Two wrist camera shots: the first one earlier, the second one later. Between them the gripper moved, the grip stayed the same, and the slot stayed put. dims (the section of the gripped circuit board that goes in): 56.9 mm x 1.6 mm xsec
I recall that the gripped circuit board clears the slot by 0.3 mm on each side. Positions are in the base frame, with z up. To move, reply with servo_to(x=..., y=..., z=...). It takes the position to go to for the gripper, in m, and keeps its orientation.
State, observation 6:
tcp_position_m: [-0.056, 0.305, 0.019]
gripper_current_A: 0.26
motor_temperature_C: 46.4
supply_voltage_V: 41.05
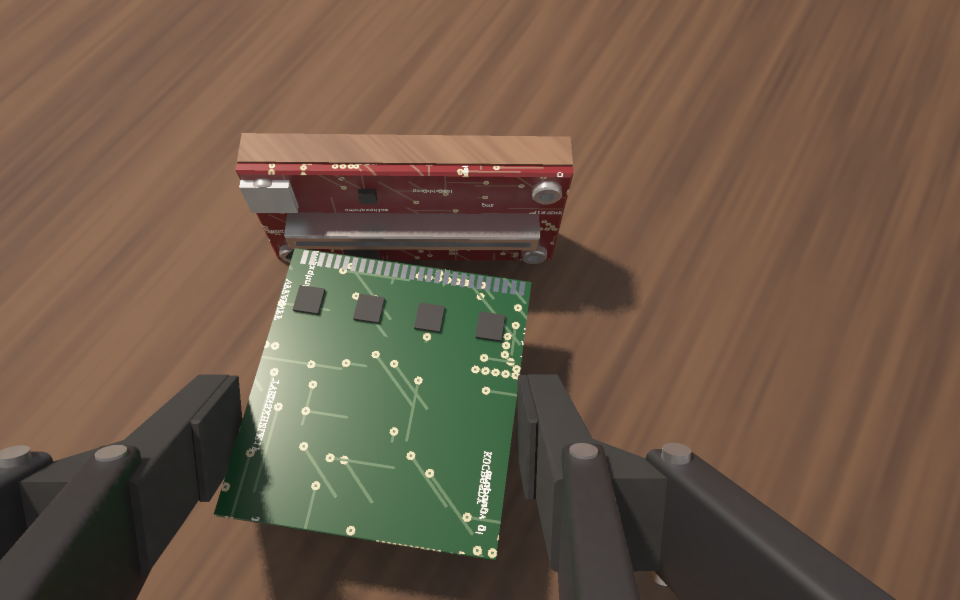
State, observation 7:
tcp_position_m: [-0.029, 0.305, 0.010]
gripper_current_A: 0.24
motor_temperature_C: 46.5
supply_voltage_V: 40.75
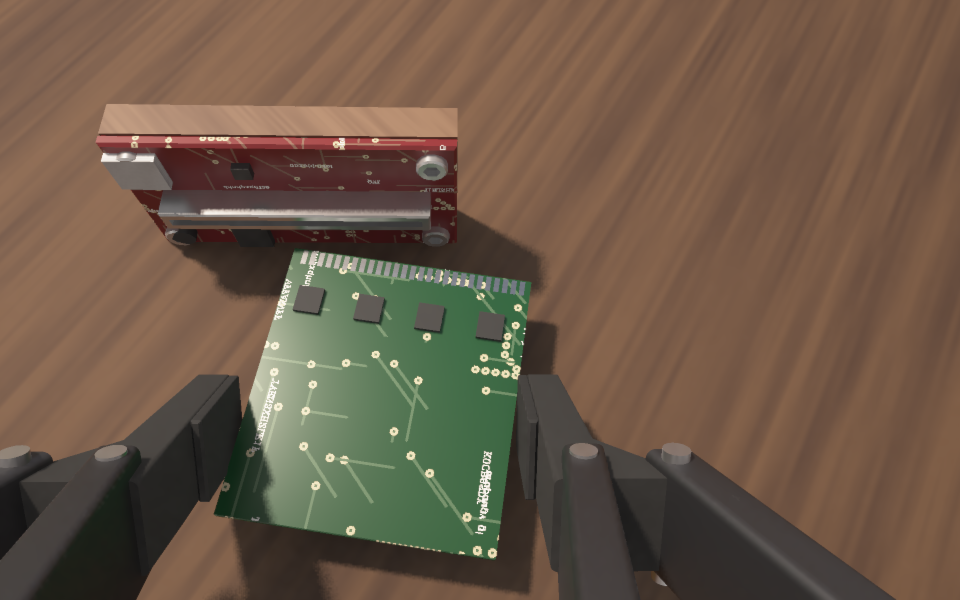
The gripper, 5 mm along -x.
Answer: servo_to(x=-0.034, y=0.305, z=0.010)
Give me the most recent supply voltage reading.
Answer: 40.75 V
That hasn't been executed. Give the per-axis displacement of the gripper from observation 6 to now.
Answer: [0.027, 0.000, -0.009]
